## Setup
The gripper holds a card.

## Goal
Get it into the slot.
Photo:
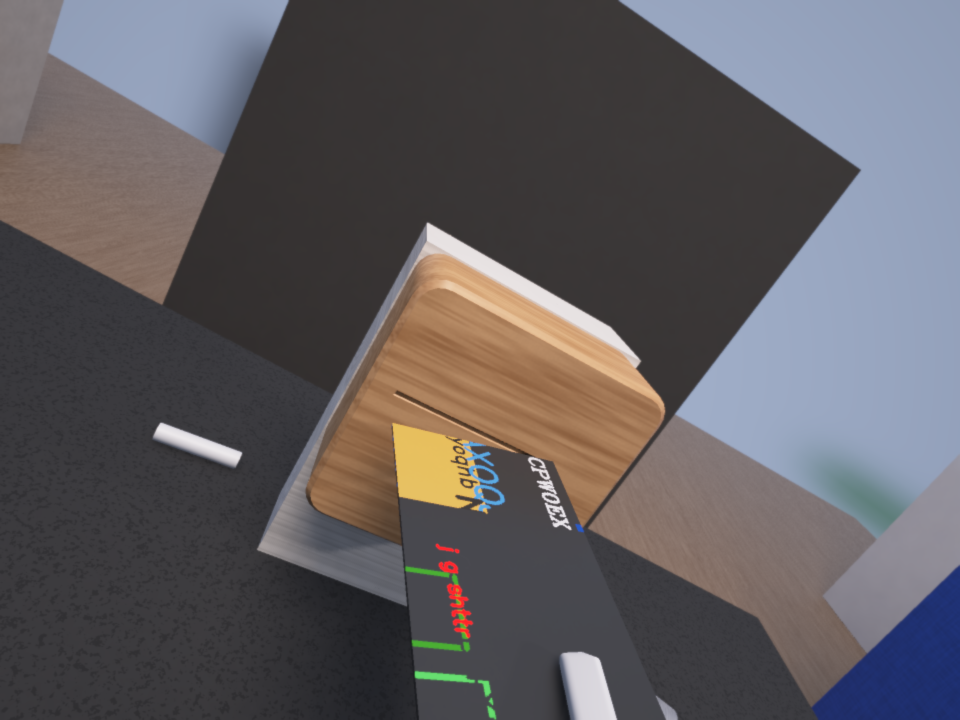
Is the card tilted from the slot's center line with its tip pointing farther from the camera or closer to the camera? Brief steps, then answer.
If it were straight, the card would be seen about 30° from end-on
It's seen about 40° from end-on
Its tail end leans 40 - 30 = 10° farther from the camera, so its tip points closer to the camera
Answer: Closer

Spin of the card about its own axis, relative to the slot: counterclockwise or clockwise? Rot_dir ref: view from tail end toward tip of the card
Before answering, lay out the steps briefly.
Across its tip, its midline runs from (396,424) to (548,461)
Matched to the slot, that would run from (401,415) to (543,468)
So it's rolled about 7° counterclockwise
Answer: Counterclockwise

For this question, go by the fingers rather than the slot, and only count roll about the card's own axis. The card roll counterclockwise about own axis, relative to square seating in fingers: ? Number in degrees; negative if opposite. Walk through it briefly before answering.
Across its tip, its midline runs from (396,424) to (548,461)
Square in the fingers, that would run from (391,455) to (557,433)
So it's rolled about 25° clockwise
Answer: -25

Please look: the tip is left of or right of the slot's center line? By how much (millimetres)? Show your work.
Tip at (476,443), slot at (472,429)
Gap along the axis ≈ 8.3 mm
Pushed straight in, it lands at (474,430)
Its miss has a component of 1.7 px right
Scale that way ≈ 3.16 px/mm
Offset = 1.7 / 3.16 = 0.5 mm
Answer: 0.5 mm right

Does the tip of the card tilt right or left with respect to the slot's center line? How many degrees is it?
5 degrees left

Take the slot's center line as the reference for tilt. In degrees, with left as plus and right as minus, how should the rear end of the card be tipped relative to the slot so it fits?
+5°

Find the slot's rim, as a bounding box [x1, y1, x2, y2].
[397, 392, 542, 464]

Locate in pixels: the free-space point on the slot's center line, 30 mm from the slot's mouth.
(480,483)

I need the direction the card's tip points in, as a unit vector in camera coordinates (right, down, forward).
[-0.18, -0.51, 0.84]

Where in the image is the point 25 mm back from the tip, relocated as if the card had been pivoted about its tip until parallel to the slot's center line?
(483,492)
